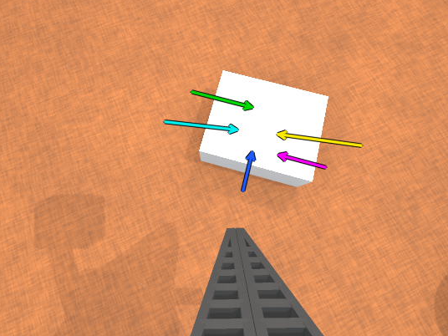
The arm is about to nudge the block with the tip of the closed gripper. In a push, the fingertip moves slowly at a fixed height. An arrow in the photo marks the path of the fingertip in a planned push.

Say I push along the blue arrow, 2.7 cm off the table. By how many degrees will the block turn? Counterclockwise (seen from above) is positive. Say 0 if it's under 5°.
0
